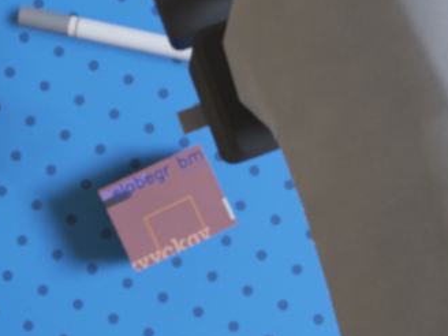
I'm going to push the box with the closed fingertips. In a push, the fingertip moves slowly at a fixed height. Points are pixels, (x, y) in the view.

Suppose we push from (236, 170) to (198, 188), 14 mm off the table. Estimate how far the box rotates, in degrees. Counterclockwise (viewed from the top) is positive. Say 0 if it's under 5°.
0
